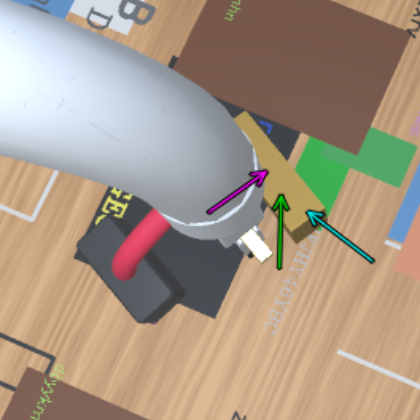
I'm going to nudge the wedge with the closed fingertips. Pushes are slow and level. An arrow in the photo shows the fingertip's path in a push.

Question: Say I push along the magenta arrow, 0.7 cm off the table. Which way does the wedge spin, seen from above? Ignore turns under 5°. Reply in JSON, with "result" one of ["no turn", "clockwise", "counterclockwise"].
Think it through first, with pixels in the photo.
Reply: The push goes from (209, 212) to (265, 172).
In the photo, it goes mostly right.
The center of mass is at (280, 188).
The push's line passes above the center of mass.
Pushing right, above the center of mass, turns it clockwise.
Answer: {"result": "clockwise"}
